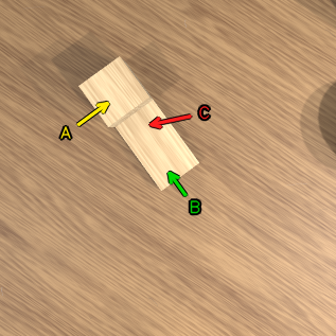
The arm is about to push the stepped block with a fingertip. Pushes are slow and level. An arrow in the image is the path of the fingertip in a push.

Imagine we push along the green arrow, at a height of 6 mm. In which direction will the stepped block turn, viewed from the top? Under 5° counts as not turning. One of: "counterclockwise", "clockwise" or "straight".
straight
